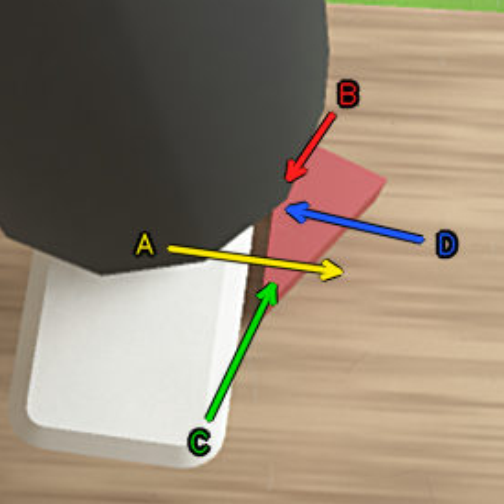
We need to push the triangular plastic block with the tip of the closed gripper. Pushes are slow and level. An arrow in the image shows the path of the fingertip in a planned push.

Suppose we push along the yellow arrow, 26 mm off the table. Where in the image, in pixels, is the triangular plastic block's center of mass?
(307, 216)

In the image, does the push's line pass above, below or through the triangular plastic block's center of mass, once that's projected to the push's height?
Below it

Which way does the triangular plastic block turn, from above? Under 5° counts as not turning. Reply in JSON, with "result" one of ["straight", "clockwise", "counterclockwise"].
{"result": "counterclockwise"}
